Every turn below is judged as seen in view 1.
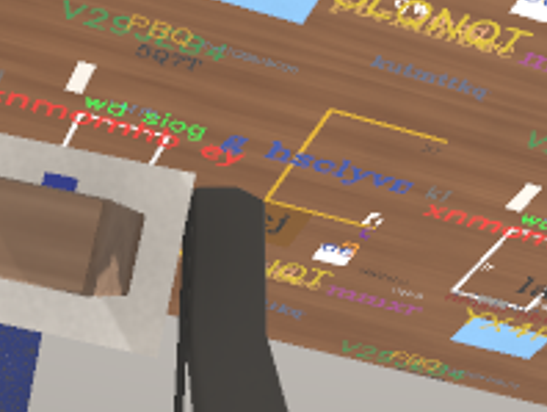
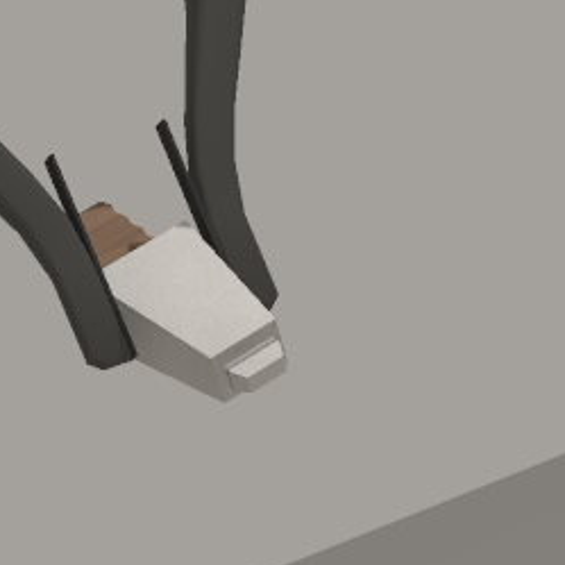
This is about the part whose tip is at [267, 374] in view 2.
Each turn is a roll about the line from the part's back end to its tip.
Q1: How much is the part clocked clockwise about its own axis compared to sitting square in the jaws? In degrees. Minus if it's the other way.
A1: 10.6
